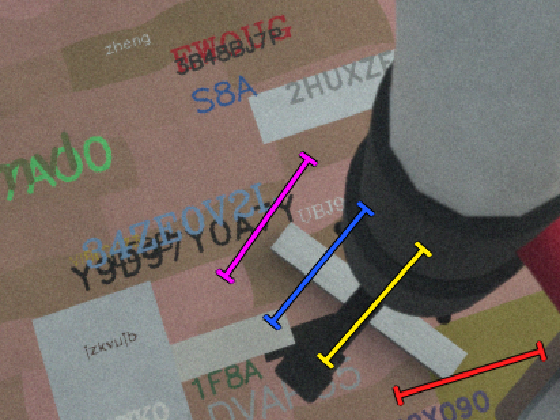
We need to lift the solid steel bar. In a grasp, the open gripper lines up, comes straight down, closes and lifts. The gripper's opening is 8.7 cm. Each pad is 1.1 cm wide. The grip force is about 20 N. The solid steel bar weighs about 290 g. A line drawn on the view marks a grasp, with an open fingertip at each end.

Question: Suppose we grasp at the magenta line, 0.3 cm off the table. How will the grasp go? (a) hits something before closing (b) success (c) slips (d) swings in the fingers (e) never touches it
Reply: e
